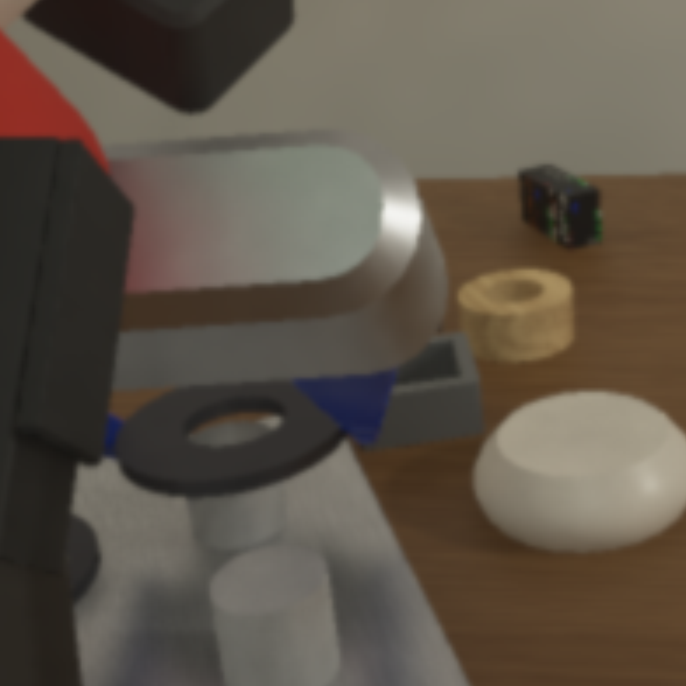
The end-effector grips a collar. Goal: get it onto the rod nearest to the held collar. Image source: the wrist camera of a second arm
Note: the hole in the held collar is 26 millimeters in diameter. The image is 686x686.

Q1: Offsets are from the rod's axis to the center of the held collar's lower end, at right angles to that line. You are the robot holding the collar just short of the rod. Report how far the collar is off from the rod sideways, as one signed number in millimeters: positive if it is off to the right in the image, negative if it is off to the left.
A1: +2.6 mm
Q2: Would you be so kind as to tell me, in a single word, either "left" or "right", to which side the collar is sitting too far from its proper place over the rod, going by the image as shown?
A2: right
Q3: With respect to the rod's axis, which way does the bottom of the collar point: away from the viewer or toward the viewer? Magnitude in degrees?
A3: 0°
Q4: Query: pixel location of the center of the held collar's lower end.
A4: (236, 436)
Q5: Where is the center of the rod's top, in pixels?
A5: (227, 444)
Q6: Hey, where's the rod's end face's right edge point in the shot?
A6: (275, 434)
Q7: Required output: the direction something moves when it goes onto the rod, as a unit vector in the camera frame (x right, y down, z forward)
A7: [0.07, 0.95, 0.30]
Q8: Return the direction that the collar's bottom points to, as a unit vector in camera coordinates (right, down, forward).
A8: [0.07, 0.95, 0.30]
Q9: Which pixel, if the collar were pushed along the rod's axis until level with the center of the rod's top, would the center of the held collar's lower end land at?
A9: (237, 443)
